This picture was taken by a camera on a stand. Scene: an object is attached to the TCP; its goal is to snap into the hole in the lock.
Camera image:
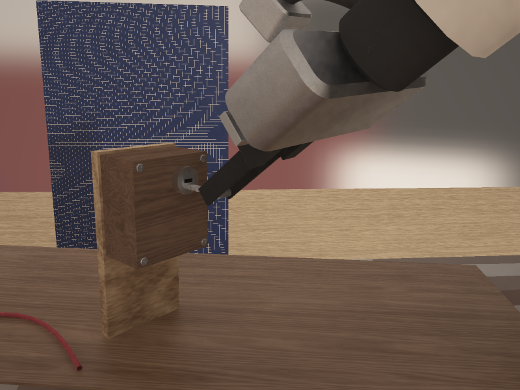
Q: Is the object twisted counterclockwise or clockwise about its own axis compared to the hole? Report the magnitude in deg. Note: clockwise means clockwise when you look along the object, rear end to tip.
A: Can't tell exactly from this view: probably between 16° clockwise and 16° counterclockwise. A closer look or another angle would help.
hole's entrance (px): (188, 180)
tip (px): (188, 186)
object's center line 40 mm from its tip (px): (222, 194)
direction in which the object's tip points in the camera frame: [-0.76, -0.16, 0.63]
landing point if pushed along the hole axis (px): (188, 186)
